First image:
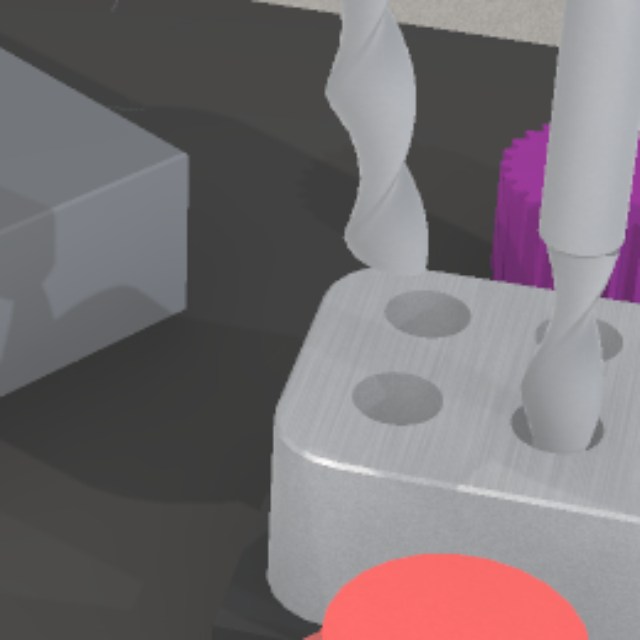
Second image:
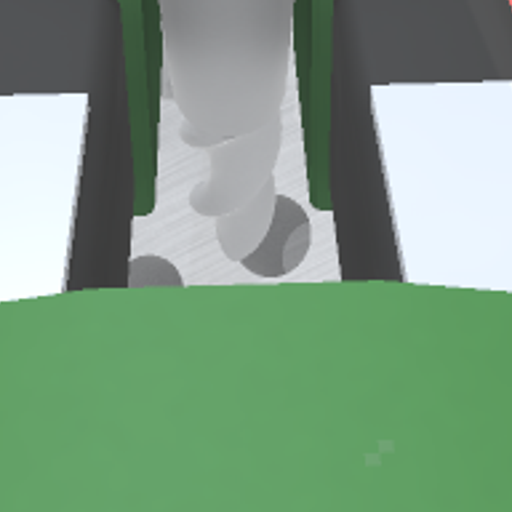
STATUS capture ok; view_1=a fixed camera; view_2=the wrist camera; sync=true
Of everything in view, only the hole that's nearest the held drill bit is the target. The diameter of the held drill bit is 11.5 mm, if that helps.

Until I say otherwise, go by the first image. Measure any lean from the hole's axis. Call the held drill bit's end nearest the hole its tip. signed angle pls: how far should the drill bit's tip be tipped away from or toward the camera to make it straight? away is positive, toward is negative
-19°

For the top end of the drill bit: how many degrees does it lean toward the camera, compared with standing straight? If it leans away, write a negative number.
+19°

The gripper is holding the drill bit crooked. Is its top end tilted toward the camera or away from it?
toward

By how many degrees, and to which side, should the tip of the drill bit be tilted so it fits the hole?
6° to the left

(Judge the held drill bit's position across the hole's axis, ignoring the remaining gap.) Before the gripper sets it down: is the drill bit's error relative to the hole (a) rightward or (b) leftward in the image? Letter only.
b

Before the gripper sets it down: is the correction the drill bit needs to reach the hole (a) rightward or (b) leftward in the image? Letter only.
a

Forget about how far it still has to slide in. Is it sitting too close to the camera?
Yes
